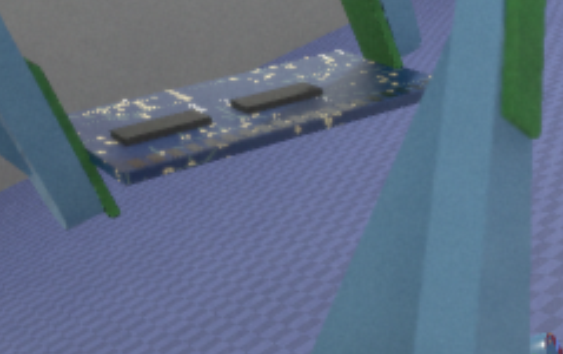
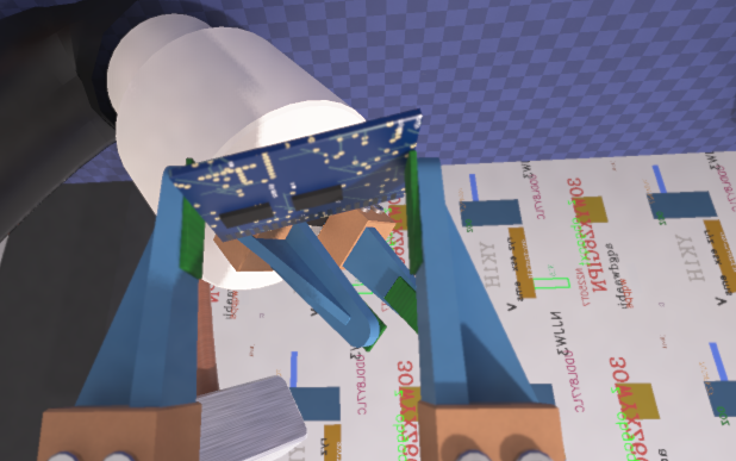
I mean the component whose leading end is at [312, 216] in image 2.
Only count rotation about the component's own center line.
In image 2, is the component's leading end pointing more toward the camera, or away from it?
away

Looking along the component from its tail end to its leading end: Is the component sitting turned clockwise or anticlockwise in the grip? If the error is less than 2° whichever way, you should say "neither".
anticlockwise
